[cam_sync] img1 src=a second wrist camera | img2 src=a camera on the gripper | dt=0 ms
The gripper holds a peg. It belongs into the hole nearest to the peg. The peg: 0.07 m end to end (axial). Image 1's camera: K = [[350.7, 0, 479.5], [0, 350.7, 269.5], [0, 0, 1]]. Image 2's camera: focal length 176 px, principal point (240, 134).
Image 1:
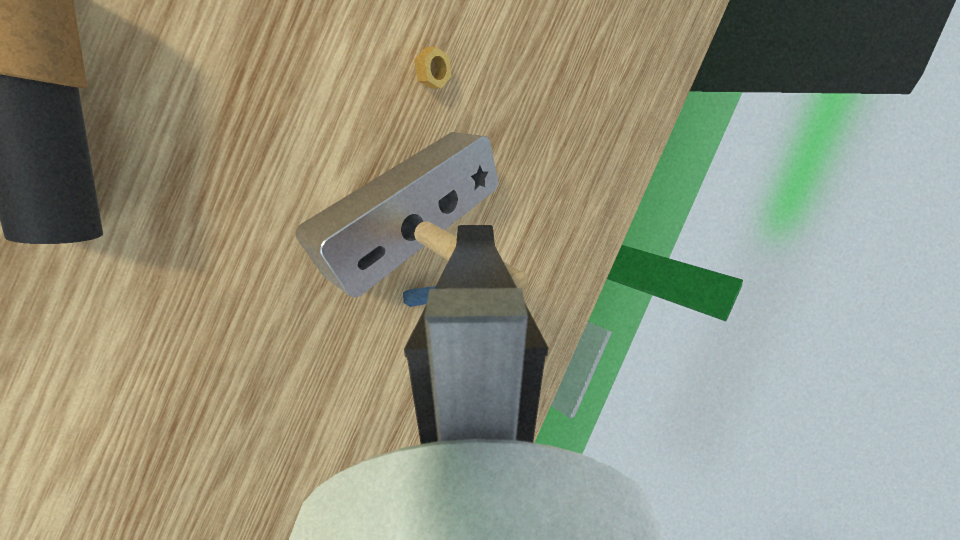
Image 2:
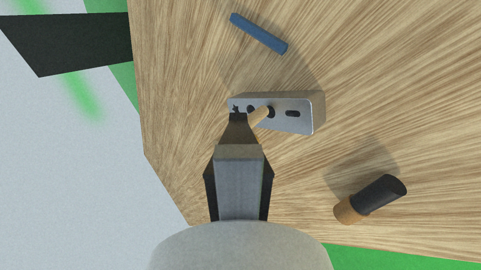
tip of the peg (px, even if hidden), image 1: (423, 231)
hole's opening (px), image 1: (412, 227)
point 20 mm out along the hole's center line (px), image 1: (438, 238)
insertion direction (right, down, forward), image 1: [-0.72, -0.32, 0.61]
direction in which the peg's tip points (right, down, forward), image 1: [-0.61, -0.37, 0.70]
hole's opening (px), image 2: (269, 111)
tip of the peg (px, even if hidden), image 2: (264, 110)
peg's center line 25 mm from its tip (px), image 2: (250, 121)
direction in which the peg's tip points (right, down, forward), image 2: [0.59, -0.49, 0.64]
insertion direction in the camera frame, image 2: [0.70, -0.43, 0.57]
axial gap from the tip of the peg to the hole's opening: 3.7 mm
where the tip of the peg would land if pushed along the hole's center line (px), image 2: (266, 108)
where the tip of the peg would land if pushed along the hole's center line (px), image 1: (418, 229)
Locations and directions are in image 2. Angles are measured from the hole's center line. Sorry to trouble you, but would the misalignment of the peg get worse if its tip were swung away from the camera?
Yes
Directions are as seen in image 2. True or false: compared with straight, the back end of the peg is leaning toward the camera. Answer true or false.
true
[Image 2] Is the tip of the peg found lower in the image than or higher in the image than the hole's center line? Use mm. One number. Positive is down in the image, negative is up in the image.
-4.1
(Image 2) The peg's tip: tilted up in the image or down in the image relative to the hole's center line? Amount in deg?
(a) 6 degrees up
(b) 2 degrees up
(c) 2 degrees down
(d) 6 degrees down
a
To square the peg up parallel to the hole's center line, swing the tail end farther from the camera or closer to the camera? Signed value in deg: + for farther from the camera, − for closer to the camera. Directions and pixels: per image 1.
8
